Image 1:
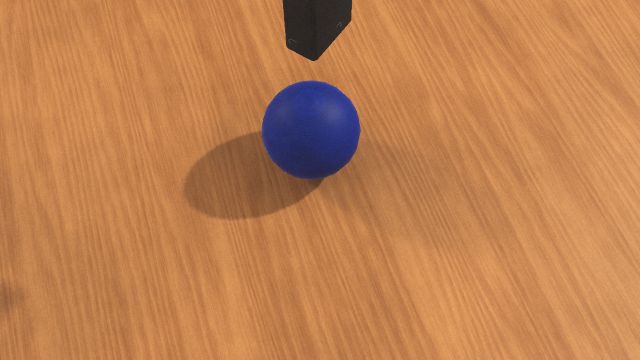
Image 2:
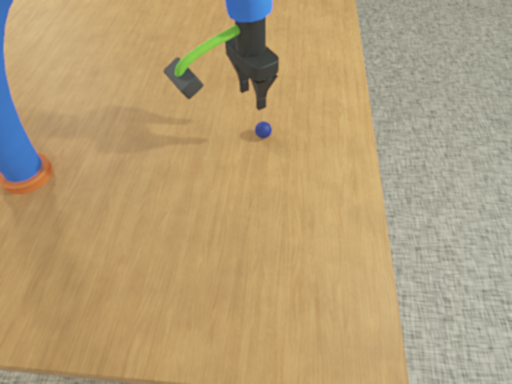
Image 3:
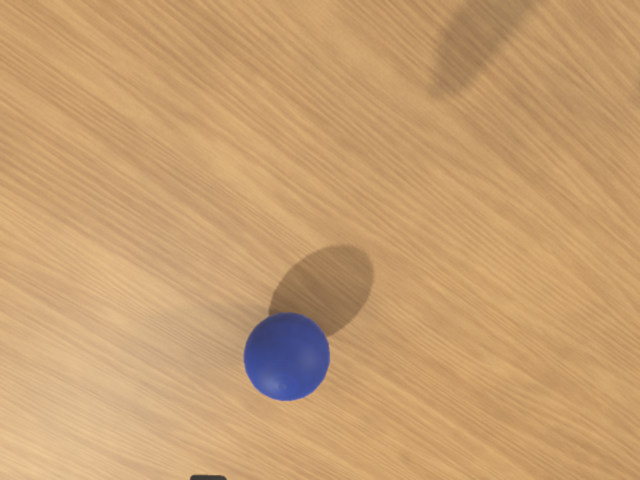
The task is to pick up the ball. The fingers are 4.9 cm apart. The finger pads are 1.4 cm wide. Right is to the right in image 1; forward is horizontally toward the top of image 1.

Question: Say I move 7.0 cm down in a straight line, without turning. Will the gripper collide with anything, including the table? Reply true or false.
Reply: true
